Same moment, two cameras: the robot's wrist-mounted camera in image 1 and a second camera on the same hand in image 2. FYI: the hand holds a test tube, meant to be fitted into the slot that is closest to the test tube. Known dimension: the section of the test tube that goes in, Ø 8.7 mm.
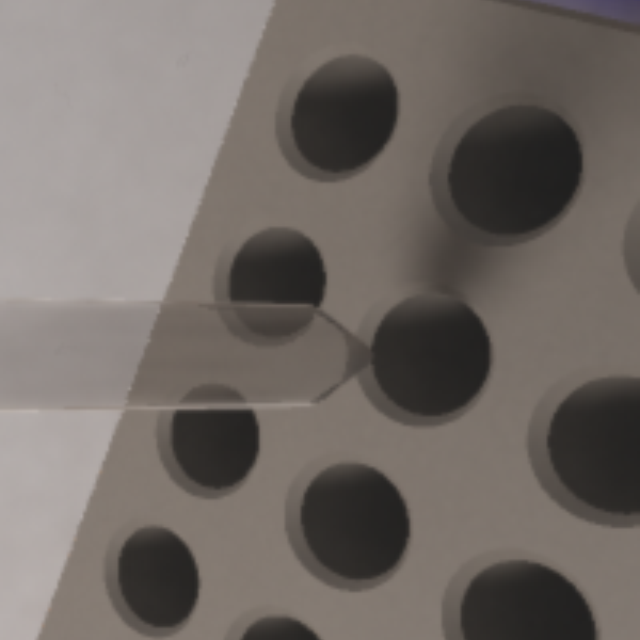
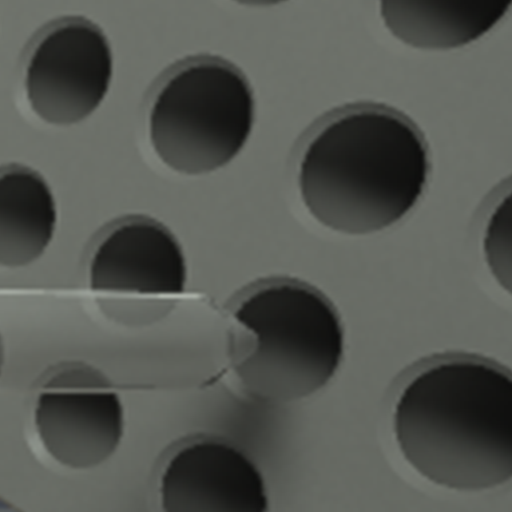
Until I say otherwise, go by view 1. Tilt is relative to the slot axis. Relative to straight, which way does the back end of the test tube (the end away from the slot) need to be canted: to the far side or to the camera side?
Far side

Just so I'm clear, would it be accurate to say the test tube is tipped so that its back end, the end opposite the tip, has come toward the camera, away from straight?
Yes

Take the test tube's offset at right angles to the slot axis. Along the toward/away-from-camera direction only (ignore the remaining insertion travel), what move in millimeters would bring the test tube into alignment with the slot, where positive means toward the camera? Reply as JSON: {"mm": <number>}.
{"mm": 1.1}

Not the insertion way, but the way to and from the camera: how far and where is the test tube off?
1.1 mm too far from the camera

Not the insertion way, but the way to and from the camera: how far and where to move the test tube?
1.1 mm closer to the camera
